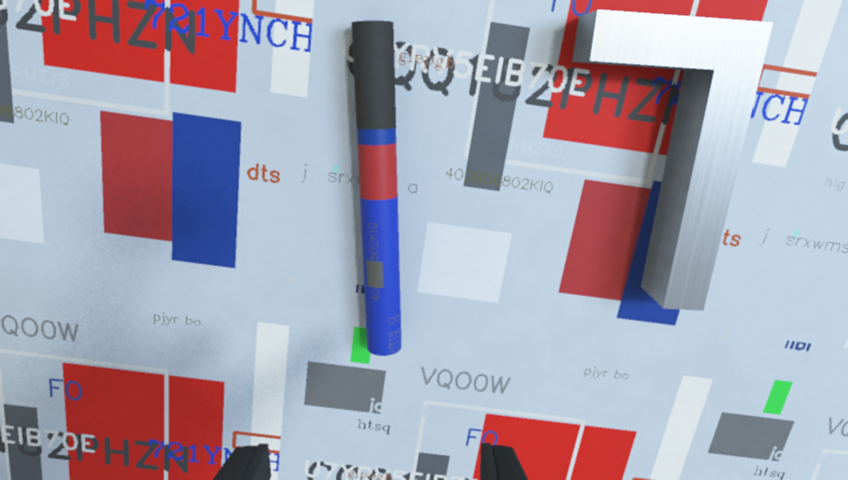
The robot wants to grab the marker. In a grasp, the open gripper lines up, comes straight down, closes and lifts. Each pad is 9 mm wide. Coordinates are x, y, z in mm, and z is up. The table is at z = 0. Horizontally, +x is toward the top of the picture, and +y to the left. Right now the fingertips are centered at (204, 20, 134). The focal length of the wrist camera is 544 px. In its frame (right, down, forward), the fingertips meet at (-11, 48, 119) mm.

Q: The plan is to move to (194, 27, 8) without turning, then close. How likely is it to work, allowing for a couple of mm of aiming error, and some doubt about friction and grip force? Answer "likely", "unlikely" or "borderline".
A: borderline
